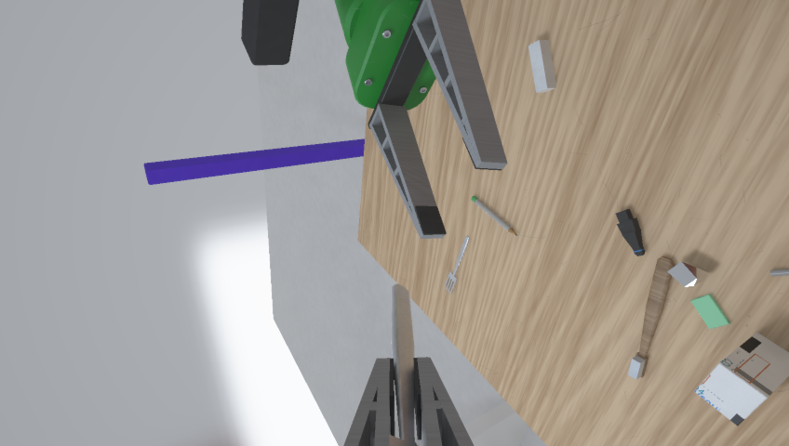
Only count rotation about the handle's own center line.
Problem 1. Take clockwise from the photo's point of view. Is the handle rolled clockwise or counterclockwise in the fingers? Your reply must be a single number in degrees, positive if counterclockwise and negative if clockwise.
-27.4
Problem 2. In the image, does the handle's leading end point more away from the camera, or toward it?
away
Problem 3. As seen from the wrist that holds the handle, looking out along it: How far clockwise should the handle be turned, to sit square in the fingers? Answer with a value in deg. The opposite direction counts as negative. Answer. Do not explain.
-27.4
